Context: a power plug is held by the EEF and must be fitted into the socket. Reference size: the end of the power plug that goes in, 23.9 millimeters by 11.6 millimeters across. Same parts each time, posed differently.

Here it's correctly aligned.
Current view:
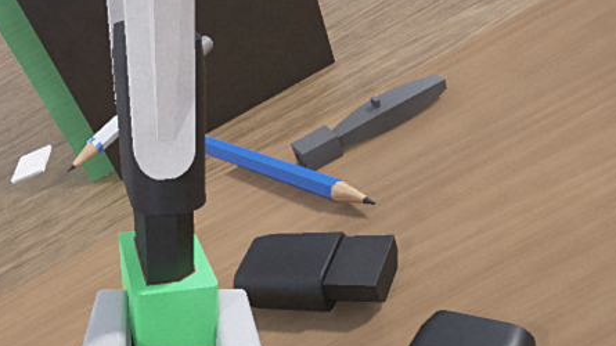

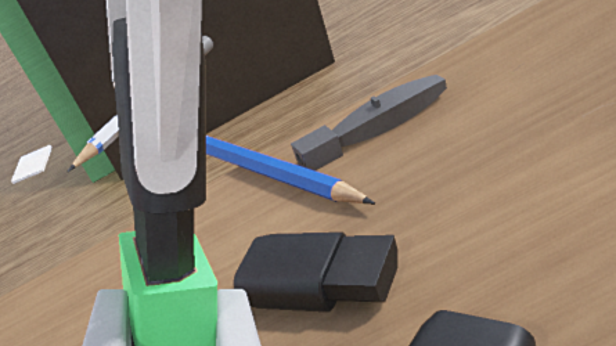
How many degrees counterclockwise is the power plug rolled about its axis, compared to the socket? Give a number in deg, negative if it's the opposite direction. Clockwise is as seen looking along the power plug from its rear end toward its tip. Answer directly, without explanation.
0
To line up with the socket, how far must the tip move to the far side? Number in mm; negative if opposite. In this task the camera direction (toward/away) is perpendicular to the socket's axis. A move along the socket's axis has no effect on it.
0.0
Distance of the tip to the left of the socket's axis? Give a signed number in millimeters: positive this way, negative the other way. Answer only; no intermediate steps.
0.0
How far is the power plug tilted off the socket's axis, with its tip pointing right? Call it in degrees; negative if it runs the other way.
0
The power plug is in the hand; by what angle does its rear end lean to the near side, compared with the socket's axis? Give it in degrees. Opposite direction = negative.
0
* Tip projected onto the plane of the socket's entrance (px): (164, 257)
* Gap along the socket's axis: 0.7 mm

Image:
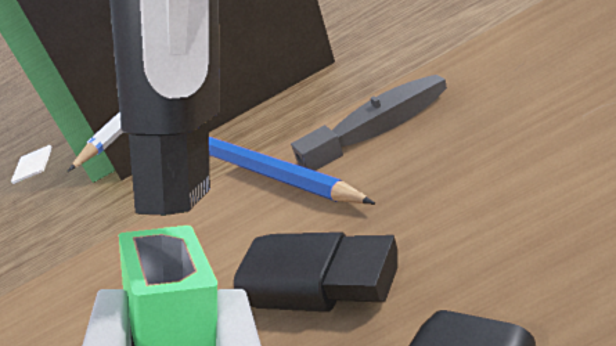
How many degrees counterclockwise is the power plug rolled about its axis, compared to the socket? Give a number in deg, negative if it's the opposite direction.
-29
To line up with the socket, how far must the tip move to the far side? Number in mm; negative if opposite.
-1.1
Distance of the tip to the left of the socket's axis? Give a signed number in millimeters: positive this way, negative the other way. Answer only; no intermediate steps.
-3.4
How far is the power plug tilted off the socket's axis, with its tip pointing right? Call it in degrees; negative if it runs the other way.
1
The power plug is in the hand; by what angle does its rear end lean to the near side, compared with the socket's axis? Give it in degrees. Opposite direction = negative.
-7
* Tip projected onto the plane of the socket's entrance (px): (178, 254)
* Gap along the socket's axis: 14.7 mm
